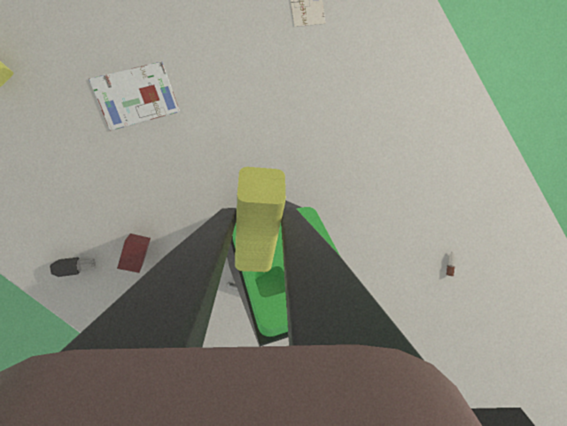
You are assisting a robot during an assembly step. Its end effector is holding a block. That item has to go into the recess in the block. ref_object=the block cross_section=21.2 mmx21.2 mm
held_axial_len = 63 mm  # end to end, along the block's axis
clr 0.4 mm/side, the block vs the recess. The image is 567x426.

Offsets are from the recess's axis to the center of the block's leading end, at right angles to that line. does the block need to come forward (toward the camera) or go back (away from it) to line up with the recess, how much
back, 8 mm
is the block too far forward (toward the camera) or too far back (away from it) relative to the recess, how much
too far forward, 8 mm
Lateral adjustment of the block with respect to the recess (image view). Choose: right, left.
Right
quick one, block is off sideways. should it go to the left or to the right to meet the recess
to the right
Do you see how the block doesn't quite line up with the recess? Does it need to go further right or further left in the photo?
It needs to go further right.
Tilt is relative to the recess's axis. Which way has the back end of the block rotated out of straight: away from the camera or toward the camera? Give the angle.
Toward the camera, 4°
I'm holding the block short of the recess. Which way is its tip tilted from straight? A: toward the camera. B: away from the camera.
B
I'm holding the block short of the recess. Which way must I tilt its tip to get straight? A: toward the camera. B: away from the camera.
A
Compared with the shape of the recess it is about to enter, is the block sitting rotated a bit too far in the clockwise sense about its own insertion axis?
Yes
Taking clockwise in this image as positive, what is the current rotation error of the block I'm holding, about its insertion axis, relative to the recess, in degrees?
+17°
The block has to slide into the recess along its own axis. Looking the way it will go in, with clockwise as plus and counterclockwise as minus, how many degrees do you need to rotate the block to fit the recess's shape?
-17°
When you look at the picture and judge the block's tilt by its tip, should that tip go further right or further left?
The tip should go further right.
